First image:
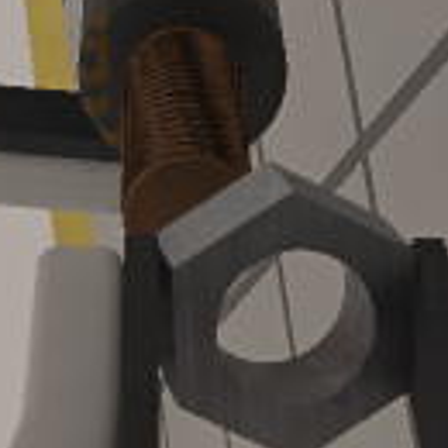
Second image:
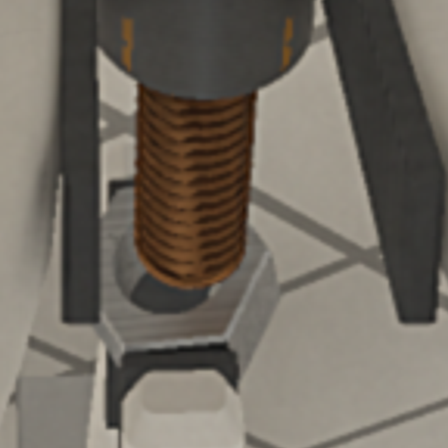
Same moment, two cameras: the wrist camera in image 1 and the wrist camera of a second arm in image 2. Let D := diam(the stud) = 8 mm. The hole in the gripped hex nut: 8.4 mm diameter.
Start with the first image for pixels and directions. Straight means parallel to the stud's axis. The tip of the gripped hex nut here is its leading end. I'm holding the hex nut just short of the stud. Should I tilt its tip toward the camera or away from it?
Toward the camera.

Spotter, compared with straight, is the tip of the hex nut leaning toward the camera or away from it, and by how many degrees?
Away from the camera, 10°

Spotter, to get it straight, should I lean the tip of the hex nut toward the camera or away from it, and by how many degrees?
Toward the camera, 10°

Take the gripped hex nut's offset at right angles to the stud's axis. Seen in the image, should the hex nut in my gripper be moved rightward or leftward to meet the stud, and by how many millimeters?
Leftward, 4 mm

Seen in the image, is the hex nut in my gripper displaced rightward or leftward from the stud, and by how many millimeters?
Rightward, 4 mm

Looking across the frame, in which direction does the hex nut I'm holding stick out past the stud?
To the right.

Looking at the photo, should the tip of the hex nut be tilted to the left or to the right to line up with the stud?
To the right.

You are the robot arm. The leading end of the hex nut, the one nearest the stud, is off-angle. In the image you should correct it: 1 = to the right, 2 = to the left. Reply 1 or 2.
1

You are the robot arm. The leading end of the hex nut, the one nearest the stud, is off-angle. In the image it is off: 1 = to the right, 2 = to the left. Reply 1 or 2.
2

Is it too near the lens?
No

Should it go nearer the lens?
Yes
